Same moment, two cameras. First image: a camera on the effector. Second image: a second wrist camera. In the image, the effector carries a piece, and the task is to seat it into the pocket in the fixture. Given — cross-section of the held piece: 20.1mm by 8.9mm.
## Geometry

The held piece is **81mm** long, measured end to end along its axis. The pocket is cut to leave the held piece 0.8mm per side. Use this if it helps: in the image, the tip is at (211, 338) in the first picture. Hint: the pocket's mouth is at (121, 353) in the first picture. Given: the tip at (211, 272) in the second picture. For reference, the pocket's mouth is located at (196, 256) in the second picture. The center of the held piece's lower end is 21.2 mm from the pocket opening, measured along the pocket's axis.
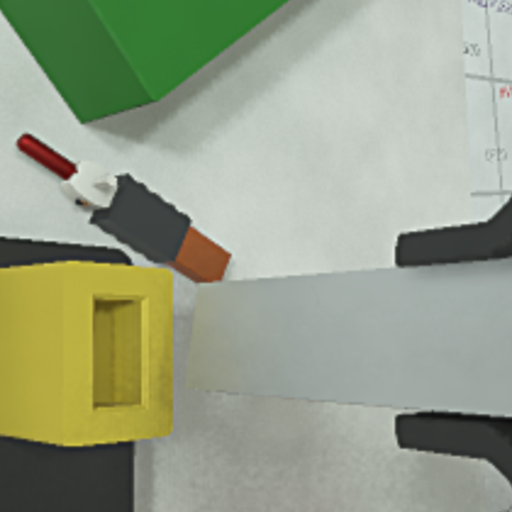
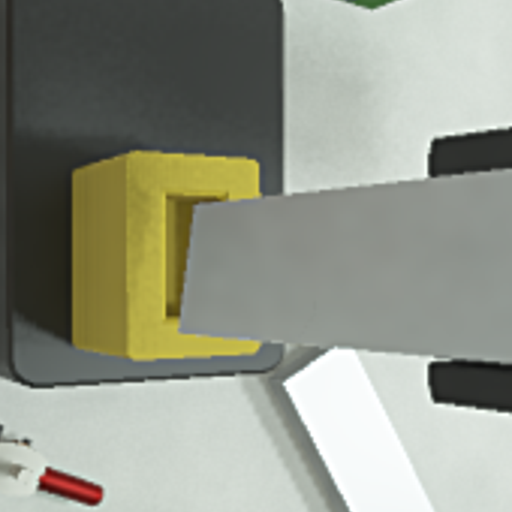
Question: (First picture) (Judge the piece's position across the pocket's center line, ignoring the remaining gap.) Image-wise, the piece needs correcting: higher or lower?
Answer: Lower

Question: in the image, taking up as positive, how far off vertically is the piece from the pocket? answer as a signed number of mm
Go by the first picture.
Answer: +3.2 mm

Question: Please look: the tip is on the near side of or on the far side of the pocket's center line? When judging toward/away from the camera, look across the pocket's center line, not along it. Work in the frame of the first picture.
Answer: far side

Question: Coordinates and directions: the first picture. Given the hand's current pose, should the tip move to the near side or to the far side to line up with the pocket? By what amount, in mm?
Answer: 6.1 mm to the near side

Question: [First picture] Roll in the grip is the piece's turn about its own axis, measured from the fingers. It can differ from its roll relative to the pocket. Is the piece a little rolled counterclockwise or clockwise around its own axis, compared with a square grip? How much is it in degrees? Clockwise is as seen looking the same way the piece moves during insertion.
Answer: 8° clockwise

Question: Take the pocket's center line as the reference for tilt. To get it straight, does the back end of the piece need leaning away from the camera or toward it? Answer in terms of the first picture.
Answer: Away from the camera

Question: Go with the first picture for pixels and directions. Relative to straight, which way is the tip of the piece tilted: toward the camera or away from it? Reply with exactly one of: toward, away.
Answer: away

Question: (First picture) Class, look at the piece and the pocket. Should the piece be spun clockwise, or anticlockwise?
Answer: anticlockwise

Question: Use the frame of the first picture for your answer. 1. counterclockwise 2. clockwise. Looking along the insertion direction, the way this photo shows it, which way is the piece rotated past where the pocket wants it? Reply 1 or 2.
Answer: 2
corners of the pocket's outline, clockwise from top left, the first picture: (97, 298), (144, 300), (144, 405), (96, 408)
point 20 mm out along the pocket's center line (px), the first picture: (180, 354)
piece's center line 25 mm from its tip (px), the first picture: (290, 339)
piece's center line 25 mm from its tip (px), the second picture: (298, 271)
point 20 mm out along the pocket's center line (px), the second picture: (244, 253)
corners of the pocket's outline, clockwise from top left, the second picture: (167, 193), (223, 196), (224, 316), (167, 317)
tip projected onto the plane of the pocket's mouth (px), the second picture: (162, 273)
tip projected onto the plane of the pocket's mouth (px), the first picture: (147, 338)
